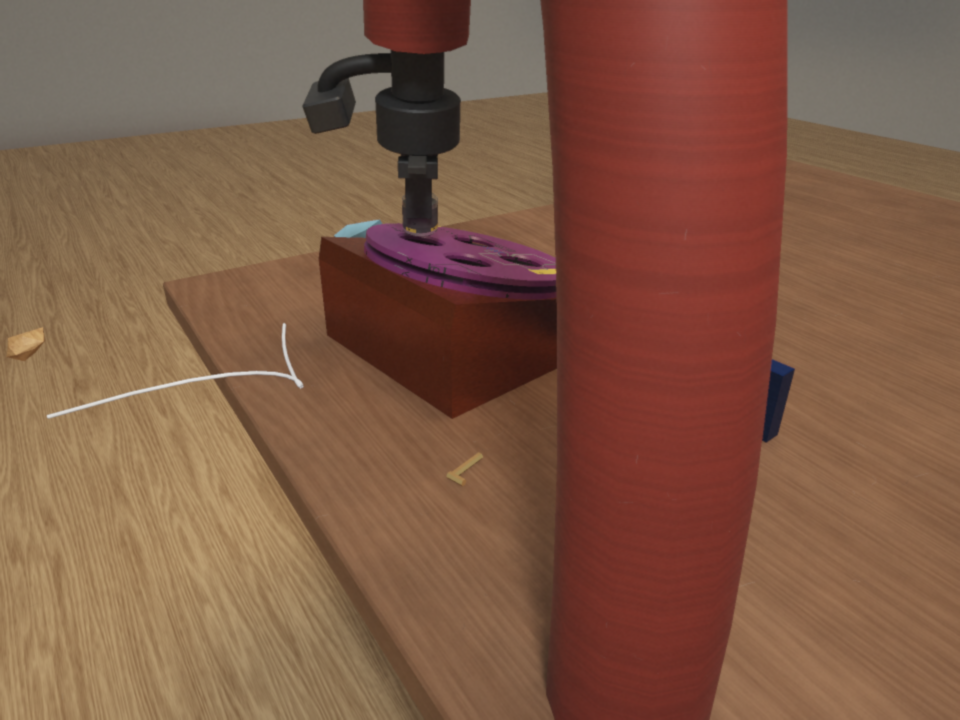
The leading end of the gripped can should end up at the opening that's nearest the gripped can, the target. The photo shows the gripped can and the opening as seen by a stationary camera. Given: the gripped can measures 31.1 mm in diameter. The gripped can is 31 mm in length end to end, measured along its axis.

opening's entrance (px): (421, 239)
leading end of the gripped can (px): (420, 229)
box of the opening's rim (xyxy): [399, 233, 443, 245]
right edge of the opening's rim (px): (443, 243)
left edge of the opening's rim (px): (399, 235)
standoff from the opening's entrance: 8.0 mm
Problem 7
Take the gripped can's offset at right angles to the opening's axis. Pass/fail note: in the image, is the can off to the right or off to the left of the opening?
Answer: Off to the left
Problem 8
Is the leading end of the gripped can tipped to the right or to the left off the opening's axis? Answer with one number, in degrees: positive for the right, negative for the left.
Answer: +9
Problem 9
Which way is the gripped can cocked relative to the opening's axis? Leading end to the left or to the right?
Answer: right
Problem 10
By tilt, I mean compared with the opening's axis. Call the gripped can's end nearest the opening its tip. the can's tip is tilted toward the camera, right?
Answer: no
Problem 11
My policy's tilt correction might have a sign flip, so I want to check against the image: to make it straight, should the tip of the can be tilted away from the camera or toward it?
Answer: The tip should be tilted toward the camera.
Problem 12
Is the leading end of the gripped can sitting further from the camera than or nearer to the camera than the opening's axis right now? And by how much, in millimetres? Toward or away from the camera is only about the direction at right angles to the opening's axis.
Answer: Hard to tell from this view: somewhere between 15.0 mm nearer and 5.0 mm further. A closer look or another angle would help.
